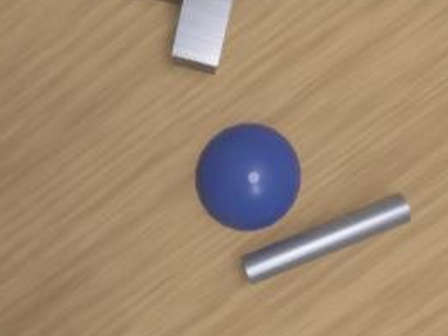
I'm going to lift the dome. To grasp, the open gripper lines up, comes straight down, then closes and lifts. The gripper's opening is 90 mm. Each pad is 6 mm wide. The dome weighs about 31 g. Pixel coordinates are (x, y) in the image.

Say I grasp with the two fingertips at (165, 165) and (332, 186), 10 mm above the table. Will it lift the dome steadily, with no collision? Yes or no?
Yes
